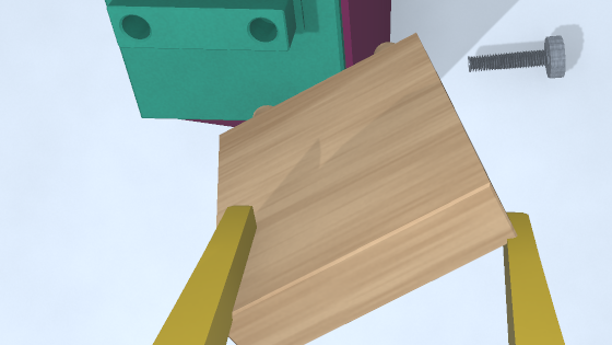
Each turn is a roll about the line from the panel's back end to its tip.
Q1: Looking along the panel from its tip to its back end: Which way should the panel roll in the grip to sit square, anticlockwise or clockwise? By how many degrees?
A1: 25 deg anticlockwise

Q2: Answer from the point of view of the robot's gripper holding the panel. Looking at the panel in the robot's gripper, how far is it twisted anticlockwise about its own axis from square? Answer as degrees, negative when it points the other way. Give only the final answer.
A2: 25

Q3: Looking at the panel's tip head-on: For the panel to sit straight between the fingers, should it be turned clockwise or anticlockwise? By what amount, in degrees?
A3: 25 deg anticlockwise
